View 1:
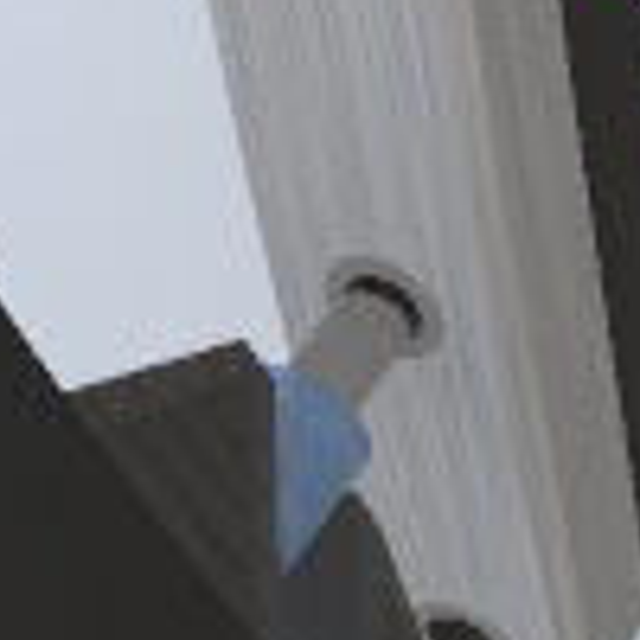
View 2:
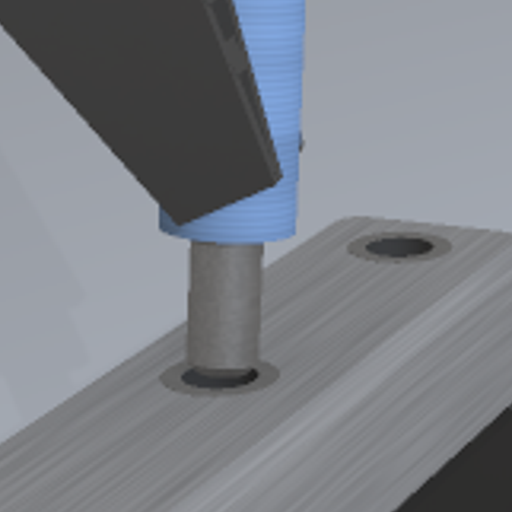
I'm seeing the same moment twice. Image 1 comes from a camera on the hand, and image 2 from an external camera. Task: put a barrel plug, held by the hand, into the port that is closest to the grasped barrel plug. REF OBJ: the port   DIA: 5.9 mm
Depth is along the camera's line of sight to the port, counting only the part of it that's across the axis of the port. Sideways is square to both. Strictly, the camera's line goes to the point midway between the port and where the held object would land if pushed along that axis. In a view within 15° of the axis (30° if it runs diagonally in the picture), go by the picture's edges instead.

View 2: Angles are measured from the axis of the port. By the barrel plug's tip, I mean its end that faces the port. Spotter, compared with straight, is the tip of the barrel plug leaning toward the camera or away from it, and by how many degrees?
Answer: Toward the camera, 5°

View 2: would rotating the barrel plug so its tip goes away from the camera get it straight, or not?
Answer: yes

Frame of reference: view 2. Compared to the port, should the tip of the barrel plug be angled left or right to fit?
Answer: Right.

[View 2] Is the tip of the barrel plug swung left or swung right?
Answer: It's swung left.
